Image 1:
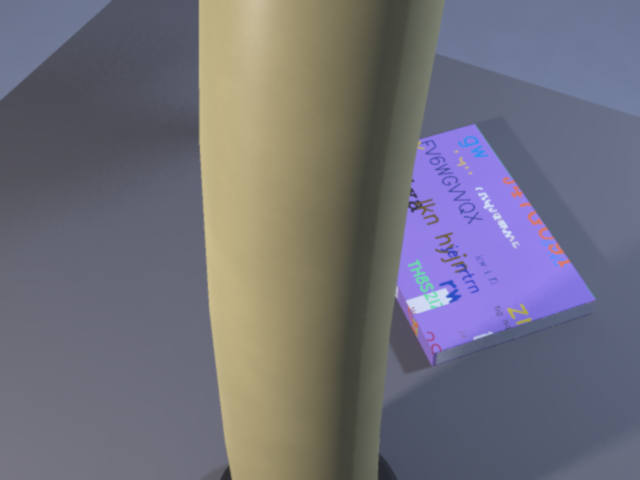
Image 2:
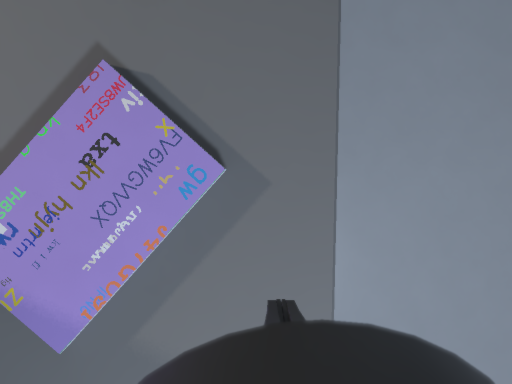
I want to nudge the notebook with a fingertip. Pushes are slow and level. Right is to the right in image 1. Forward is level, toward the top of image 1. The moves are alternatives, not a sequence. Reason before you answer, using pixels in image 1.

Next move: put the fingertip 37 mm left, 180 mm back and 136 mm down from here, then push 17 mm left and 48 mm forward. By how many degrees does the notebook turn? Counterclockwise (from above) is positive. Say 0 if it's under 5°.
Center of mass: (455, 234)
Path: (538, 371) to (494, 299)
Looking along the push, its line passes 1 mm right of the center of mass.
That leaves almost no lever to turn it.
Answer: 0

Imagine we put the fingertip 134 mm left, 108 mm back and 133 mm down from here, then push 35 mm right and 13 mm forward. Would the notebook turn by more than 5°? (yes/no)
Center of mass: (455, 234)
Path: (350, 264) to (410, 245)
Looking along the push, its line passes 1 mm left of the center of mass.
That leaves almost no lever to turn it.
Answer: no

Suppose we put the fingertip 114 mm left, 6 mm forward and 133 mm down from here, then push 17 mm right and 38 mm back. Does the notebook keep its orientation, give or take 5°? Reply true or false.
Center of mass: (455, 234)
Path: (377, 126) to (407, 167)
The line of the push goes through the center of mass.
That leaves almost no lever to turn it.
Answer: true

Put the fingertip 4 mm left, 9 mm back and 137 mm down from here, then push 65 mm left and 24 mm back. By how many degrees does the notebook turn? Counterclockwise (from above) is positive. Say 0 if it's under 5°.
Center of mass: (455, 234)
Path: (551, 143) to (451, 171)
Looking along the push, its line passes 49 mm right of the center of mass.
Pushing on the right turns it counterclockwise.
Answer: 16
